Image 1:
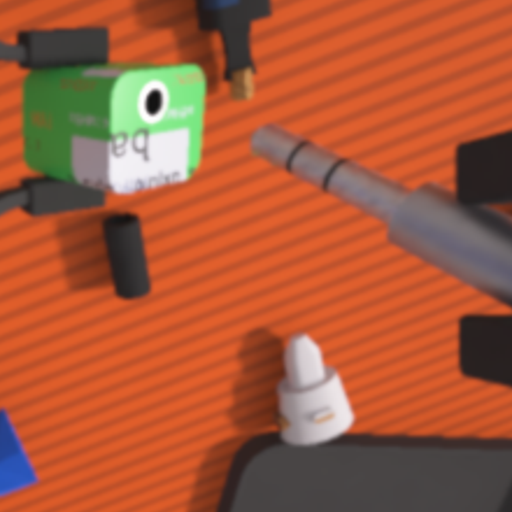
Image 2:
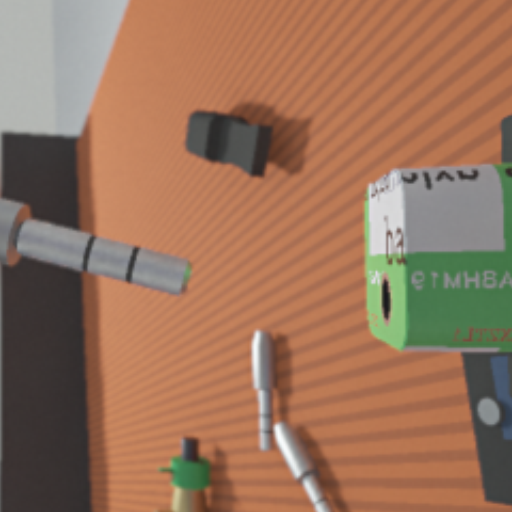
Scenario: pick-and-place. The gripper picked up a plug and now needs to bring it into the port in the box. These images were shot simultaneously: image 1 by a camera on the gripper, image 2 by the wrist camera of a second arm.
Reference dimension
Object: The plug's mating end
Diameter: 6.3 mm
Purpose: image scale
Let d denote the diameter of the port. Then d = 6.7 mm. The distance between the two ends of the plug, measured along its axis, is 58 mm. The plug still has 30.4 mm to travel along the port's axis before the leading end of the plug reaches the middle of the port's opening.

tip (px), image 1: (259, 137)
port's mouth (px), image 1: (153, 102)
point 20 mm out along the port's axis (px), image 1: (230, 109)
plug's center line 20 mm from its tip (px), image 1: (354, 184)
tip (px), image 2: (189, 279)
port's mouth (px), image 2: (386, 299)
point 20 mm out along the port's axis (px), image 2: (255, 299)
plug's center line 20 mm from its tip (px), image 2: (73, 249)
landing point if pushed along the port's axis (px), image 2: (392, 276)
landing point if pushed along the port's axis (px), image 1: (137, 121)
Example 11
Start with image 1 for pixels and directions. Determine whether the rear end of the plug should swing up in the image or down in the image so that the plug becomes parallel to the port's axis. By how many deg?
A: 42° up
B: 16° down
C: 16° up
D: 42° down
C
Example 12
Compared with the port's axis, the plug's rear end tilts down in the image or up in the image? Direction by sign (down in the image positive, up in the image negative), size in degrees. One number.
16
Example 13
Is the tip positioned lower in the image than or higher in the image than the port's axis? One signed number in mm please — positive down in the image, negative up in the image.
4.5
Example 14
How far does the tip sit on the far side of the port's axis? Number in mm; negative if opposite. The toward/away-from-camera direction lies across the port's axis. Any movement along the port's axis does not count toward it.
-4.1
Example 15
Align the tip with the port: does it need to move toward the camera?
no
